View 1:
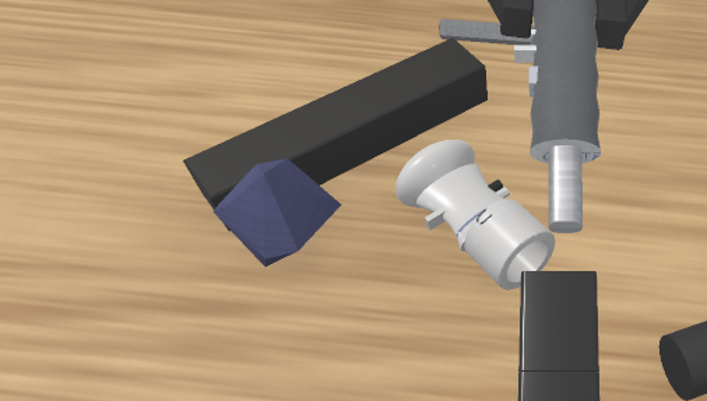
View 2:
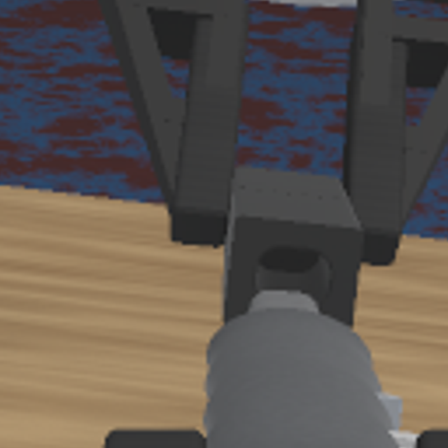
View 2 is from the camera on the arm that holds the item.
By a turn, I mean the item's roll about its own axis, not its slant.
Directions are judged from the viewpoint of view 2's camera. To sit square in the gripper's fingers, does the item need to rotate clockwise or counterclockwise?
counterclockwise
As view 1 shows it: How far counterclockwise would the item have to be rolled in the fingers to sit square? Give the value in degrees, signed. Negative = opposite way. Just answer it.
-7
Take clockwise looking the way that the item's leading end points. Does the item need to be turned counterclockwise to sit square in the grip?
yes
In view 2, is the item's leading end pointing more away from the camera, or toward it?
away
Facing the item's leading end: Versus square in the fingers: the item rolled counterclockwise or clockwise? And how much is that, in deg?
counterclockwise, 7 degrees
